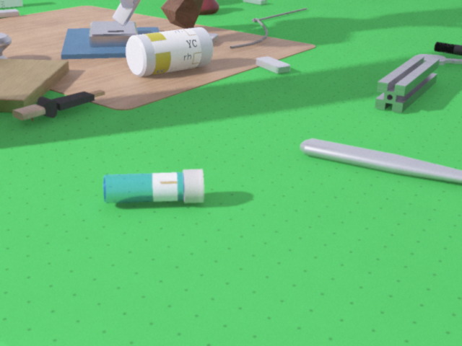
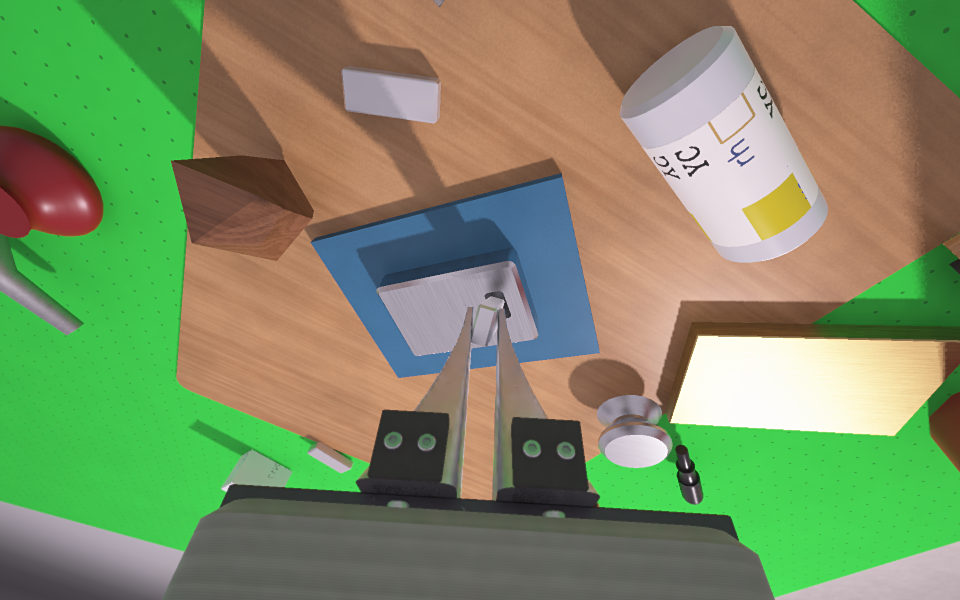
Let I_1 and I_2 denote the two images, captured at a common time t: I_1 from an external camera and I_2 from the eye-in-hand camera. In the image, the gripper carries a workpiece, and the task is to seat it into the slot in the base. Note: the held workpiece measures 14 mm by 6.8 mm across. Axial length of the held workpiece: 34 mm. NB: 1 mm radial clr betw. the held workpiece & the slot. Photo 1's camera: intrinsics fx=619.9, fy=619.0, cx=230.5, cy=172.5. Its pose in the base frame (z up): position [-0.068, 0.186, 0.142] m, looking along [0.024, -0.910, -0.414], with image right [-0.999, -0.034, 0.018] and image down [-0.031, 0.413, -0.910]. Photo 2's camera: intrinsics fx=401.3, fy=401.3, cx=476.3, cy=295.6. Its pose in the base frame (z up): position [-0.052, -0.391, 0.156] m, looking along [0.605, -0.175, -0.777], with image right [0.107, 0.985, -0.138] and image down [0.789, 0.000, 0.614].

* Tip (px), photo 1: (118, 22)
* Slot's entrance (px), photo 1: (115, 31)
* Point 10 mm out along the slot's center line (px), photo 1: (115, 20)
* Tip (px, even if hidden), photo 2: (493, 313)
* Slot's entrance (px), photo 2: (498, 305)
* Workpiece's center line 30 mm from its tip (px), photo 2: (484, 324)
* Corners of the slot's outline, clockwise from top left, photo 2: (483, 293), (502, 290), (512, 317), (493, 320)
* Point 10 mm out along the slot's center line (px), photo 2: (495, 320)
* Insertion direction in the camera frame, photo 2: [0.14, -0.61, 0.78]
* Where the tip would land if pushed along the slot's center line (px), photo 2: (495, 300)
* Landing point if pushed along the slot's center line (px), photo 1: (119, 31)
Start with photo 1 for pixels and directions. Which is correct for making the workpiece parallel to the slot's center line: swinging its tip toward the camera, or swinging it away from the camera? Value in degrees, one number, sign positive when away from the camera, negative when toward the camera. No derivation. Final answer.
-10
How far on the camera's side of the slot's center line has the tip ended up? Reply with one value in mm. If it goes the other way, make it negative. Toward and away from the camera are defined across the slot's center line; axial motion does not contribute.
-0.3
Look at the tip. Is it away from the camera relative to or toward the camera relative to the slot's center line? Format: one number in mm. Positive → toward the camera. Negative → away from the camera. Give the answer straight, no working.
-0.3
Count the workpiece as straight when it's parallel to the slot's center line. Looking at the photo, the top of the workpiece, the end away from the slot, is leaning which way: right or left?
right
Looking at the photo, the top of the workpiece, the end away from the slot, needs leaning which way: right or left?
left
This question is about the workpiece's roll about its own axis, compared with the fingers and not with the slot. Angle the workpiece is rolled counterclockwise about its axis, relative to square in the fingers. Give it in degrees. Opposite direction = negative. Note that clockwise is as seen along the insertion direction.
-13
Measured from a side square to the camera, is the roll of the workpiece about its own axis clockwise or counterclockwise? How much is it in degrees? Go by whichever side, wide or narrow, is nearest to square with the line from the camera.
Hard to tell from this view: probably between 30 degrees clockwise and 2 degrees counterclockwise. A closer look or another angle would help.
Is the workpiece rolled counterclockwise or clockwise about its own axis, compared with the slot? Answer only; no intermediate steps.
Clockwise
